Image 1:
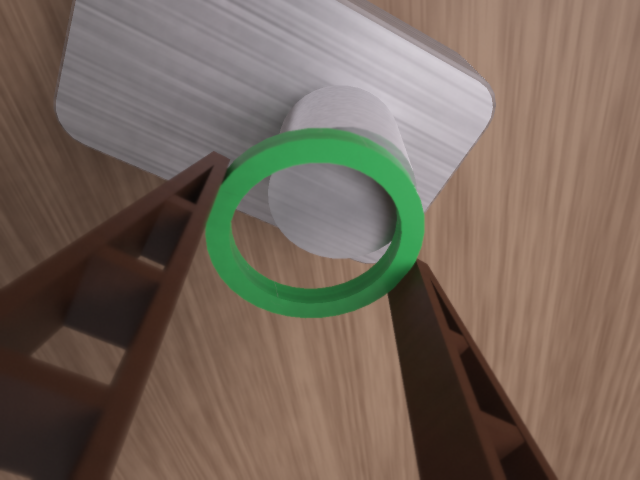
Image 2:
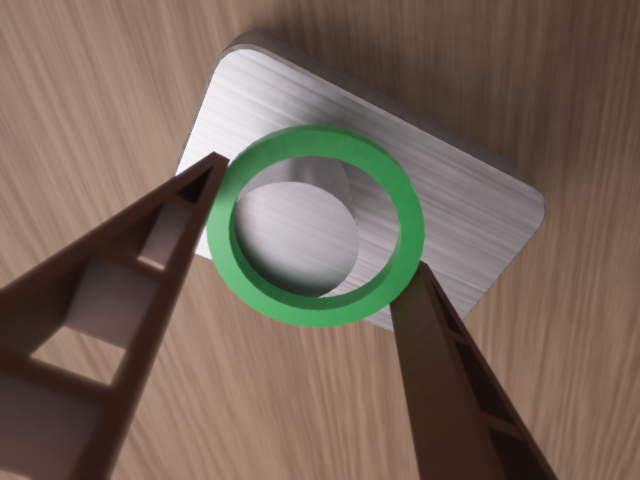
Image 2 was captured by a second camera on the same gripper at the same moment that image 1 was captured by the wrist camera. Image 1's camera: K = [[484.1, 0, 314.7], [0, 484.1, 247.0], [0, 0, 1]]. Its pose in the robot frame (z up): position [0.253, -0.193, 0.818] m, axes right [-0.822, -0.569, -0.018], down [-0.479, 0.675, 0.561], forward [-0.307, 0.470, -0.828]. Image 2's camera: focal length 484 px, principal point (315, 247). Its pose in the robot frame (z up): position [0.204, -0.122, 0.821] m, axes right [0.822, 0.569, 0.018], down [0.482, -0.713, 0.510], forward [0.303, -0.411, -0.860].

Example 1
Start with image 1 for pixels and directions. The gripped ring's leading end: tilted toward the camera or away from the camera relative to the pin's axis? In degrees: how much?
toward, 3°
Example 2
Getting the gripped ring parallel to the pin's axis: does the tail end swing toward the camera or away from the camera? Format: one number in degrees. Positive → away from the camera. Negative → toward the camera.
-3
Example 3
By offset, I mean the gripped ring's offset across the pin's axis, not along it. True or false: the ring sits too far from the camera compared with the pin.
True
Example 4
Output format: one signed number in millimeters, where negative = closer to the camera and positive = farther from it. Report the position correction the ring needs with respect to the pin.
-4.6
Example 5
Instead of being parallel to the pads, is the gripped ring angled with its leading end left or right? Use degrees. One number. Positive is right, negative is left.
-5
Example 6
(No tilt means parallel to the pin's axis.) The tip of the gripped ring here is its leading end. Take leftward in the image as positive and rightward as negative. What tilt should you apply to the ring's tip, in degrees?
-4°
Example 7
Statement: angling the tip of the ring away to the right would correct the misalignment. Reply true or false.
true
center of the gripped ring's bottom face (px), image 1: (314, 226)
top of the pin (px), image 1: (341, 198)
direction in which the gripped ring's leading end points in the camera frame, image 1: [-0.06, -0.60, 0.80]
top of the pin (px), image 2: (289, 246)
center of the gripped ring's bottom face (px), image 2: (315, 228)
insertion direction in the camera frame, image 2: [-0.02, -0.51, 0.86]
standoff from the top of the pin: 1.8 mm
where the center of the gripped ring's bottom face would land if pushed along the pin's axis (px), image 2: (315, 223)
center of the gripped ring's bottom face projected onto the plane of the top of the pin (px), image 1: (314, 221)
